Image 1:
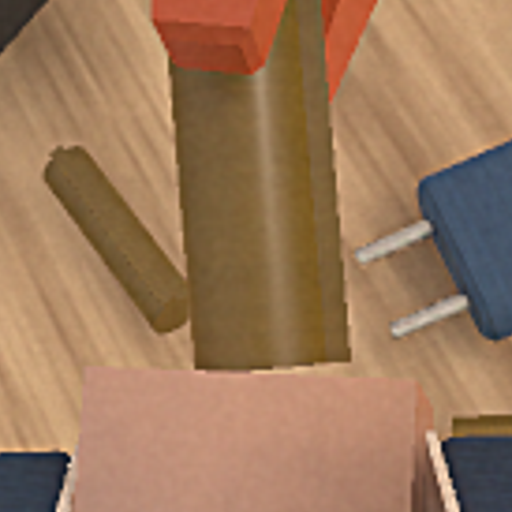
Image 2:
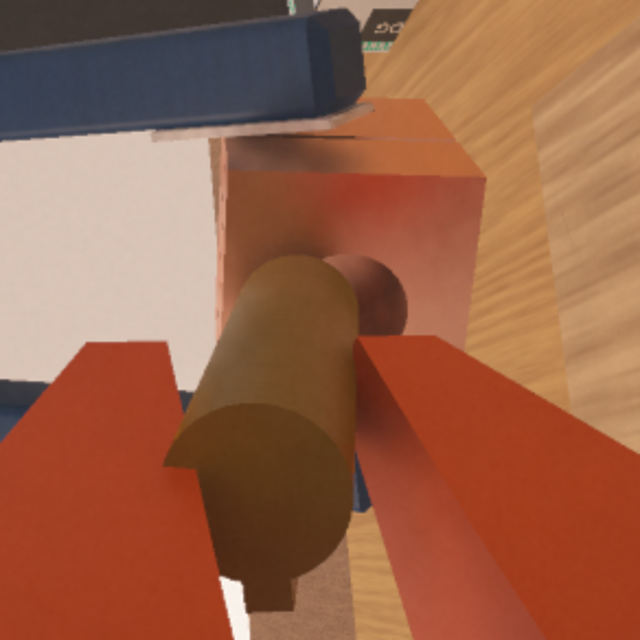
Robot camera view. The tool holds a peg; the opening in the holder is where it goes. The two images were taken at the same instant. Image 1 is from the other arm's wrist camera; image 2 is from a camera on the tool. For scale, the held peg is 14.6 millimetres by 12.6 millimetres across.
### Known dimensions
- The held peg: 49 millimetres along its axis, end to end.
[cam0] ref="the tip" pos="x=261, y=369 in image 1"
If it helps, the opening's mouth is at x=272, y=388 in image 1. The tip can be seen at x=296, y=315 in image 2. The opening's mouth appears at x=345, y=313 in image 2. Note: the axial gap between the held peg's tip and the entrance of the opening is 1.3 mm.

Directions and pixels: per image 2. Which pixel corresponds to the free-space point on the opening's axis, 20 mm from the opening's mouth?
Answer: x=368, y=395
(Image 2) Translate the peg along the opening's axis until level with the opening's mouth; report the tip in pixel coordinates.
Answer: x=296, y=310
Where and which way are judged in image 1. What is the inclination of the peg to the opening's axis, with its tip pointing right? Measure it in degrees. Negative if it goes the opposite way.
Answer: 8
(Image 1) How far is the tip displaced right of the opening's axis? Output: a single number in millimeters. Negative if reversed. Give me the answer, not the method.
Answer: -1
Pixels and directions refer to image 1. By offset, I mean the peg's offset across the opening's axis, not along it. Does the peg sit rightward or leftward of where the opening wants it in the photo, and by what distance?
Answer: Leftward, 1 mm
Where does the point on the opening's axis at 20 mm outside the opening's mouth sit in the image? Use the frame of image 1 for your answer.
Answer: x=284, y=187
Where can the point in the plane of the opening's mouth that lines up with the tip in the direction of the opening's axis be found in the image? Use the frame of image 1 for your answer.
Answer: x=260, y=382
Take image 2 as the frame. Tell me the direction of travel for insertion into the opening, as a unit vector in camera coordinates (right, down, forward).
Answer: [0.02, -0.41, 0.91]
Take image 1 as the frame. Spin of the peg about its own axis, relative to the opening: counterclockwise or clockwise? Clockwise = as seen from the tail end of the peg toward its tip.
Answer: Counterclockwise
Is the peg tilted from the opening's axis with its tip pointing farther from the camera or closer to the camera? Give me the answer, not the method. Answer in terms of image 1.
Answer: Farther
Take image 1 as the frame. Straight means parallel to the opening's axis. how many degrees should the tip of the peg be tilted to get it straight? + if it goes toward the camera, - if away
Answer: +6°
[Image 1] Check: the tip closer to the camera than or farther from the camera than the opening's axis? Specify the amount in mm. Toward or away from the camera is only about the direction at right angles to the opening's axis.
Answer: Closer, 5 mm
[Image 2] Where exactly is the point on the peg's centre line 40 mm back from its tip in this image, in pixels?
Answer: x=266, y=447
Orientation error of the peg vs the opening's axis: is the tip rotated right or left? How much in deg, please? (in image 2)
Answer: Right, 5°
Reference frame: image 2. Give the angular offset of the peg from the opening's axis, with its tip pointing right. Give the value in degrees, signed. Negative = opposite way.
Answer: 5
